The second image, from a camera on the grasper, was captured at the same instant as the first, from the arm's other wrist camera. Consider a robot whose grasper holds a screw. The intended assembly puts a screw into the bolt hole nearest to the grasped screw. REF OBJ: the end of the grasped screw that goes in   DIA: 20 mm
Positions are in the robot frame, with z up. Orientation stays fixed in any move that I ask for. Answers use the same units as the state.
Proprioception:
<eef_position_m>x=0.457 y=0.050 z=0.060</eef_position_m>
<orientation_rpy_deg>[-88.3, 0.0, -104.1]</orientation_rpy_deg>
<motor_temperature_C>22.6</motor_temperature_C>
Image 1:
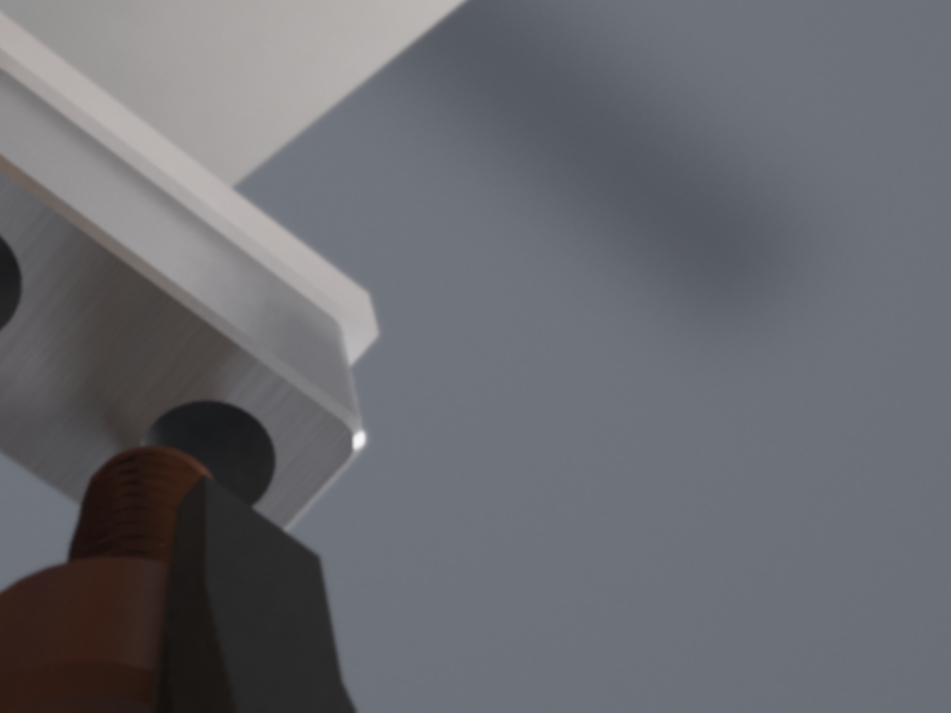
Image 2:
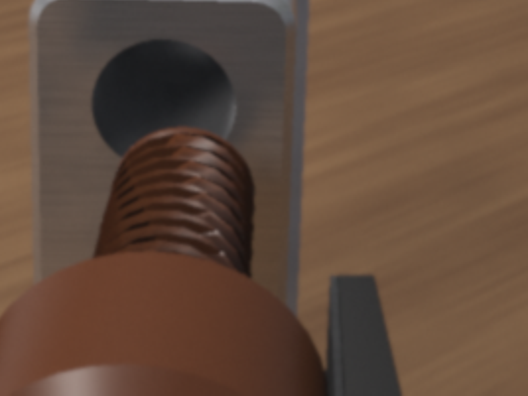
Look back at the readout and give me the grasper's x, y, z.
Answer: x=0.457 y=0.050 z=0.060
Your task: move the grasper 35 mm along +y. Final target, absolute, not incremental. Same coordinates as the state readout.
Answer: x=0.457 y=0.085 z=0.060
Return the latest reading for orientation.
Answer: [-88.3, 0.0, -104.1]
